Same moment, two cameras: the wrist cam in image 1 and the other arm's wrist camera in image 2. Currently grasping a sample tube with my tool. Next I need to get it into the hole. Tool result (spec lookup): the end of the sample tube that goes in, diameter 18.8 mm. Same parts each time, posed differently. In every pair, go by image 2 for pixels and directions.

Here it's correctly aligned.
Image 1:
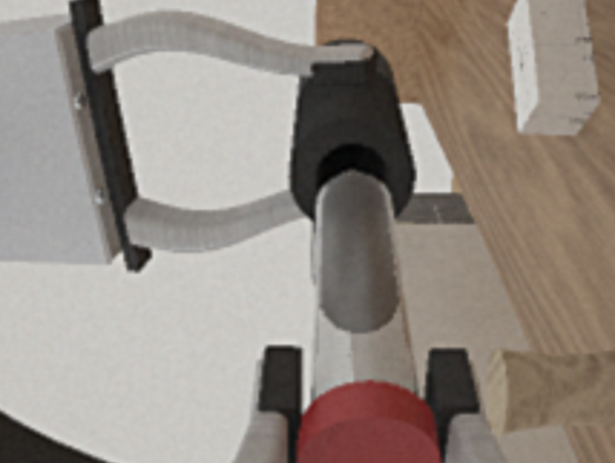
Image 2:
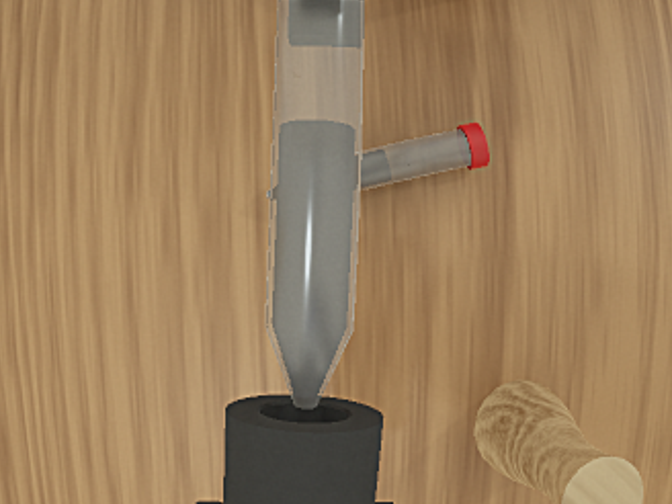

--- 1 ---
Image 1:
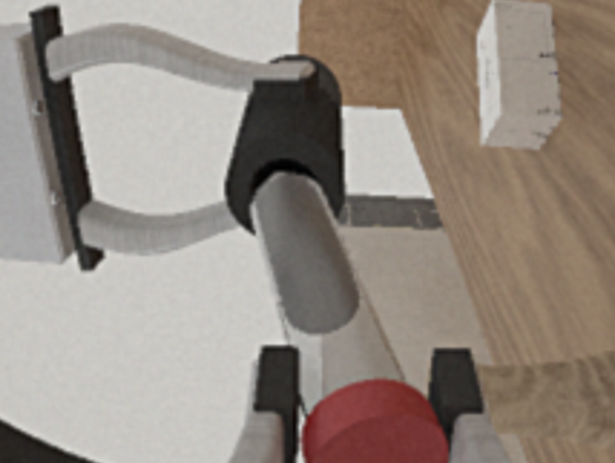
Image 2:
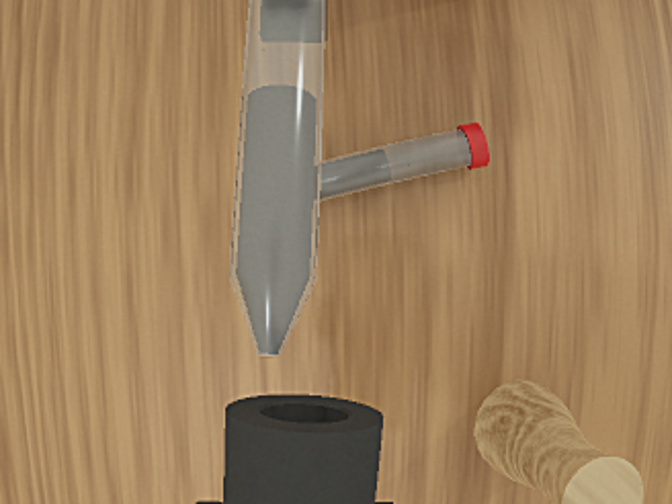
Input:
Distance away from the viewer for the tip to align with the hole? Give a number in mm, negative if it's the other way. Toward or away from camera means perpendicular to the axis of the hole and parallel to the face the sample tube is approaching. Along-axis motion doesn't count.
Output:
0.5
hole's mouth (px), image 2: (304, 411)

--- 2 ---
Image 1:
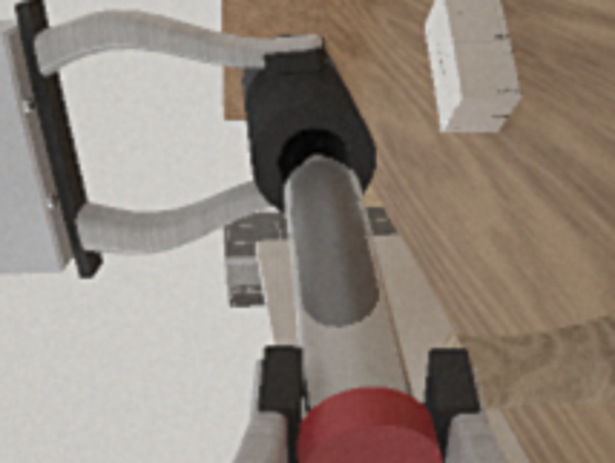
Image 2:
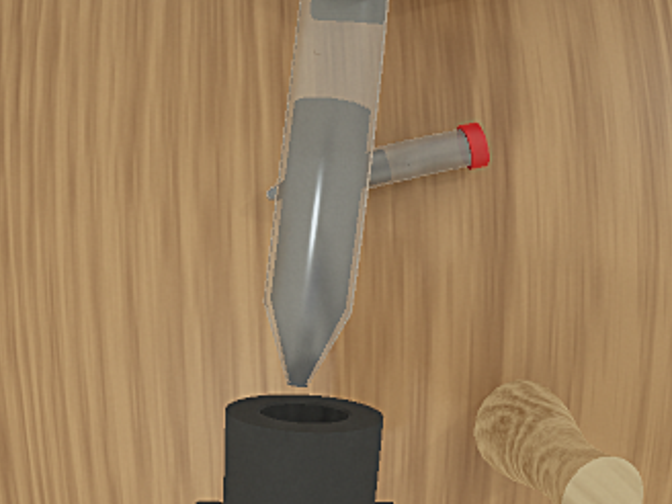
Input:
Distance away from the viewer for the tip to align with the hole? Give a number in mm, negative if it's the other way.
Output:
-0.2
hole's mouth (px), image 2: (304, 411)
